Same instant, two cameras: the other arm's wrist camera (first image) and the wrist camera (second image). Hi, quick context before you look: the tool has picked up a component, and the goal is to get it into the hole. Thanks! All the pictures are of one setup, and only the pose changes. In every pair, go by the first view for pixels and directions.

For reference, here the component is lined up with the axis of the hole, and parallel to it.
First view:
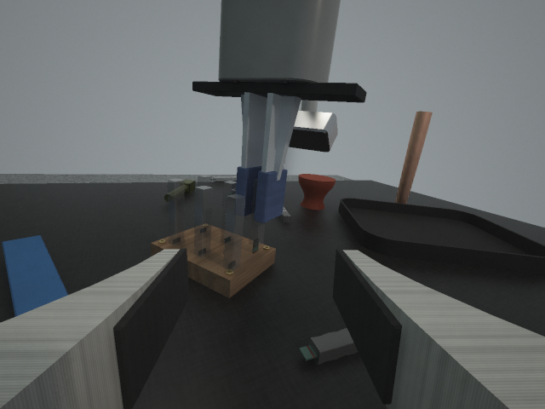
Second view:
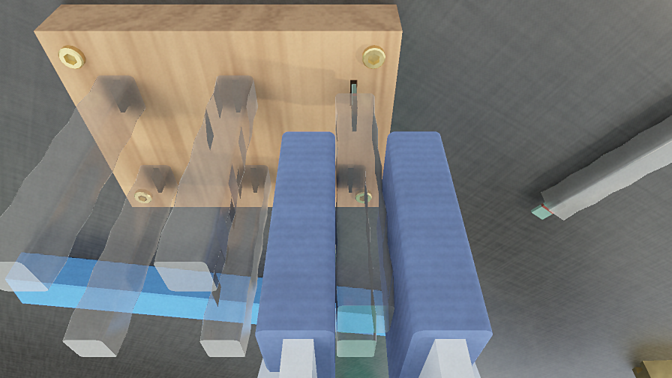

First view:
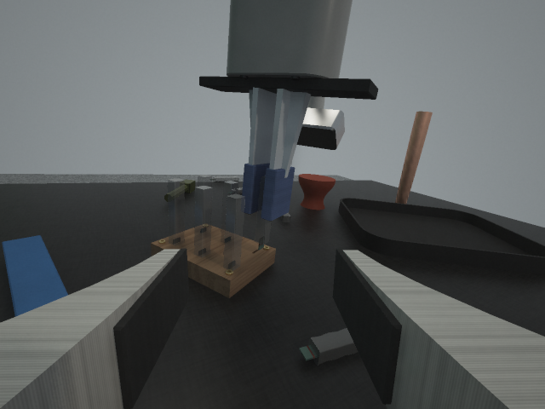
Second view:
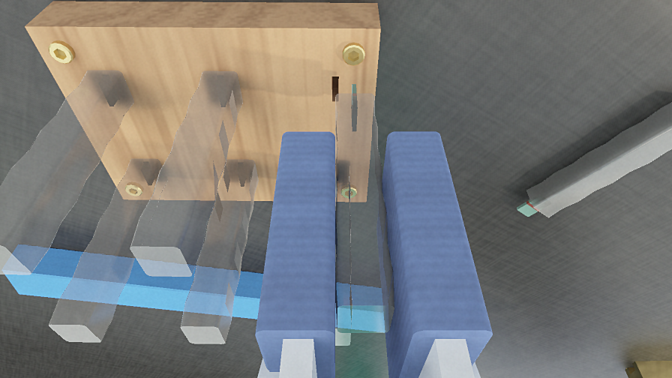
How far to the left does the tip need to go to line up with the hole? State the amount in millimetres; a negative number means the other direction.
4.0
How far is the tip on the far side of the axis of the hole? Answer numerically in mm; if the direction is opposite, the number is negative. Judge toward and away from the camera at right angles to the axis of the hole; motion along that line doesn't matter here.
-1.5
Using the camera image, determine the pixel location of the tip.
[260, 248]

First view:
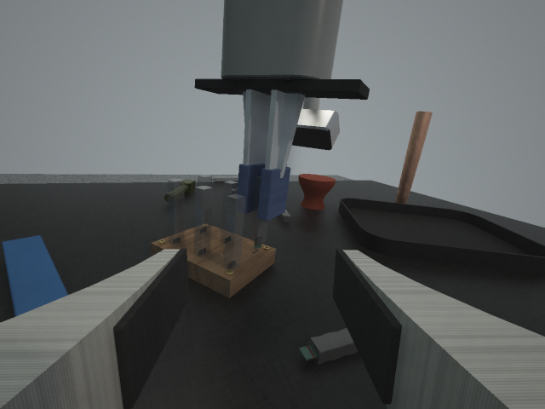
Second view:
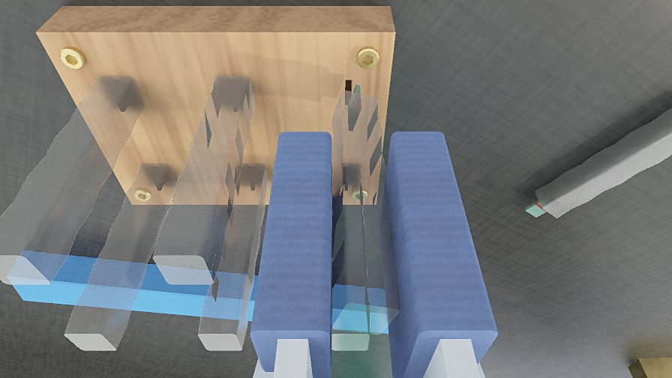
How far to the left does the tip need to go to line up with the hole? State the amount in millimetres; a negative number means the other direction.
1.5
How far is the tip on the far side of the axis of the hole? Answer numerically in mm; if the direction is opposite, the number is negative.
0.4
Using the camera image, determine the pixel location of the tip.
[257, 248]

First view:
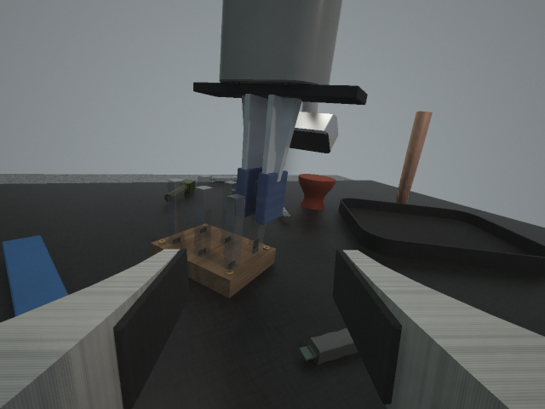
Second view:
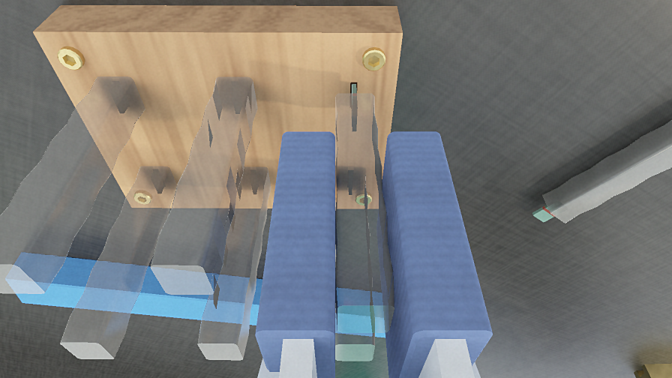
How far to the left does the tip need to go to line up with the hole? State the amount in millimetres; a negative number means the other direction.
0.0
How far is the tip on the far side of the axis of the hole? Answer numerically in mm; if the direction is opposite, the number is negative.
0.0
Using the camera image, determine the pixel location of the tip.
[255, 251]

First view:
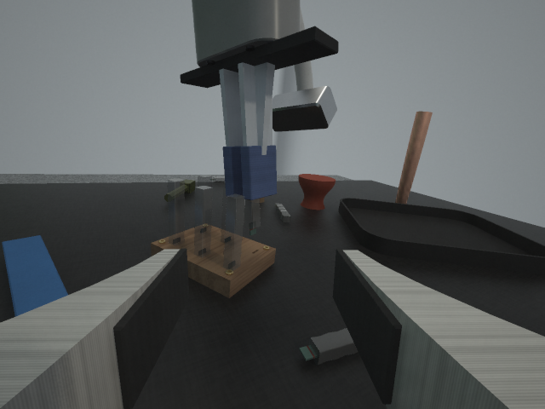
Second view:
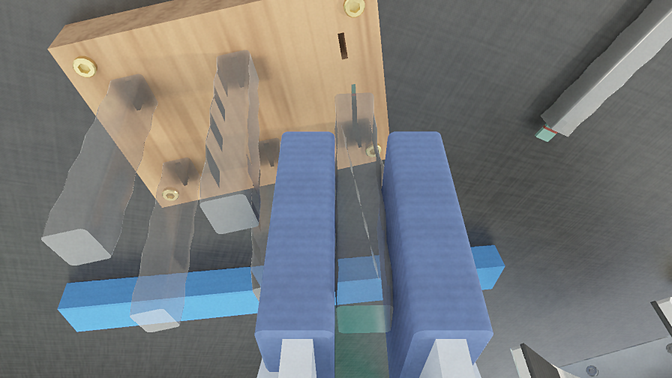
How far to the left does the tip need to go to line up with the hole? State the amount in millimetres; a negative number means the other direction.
-2.7
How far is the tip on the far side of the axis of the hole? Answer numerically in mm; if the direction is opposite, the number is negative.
-3.3
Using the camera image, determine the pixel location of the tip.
[253, 234]

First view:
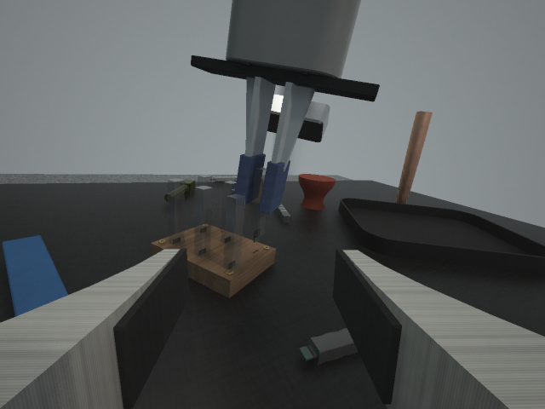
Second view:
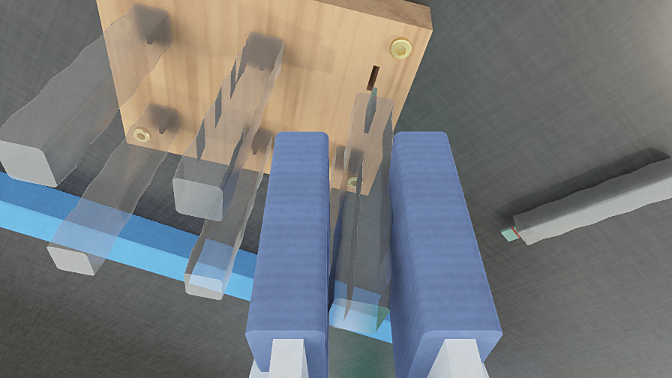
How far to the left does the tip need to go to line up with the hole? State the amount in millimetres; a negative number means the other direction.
0.0
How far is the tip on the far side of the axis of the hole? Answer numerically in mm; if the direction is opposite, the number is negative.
0.0
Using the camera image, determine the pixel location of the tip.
[256, 241]
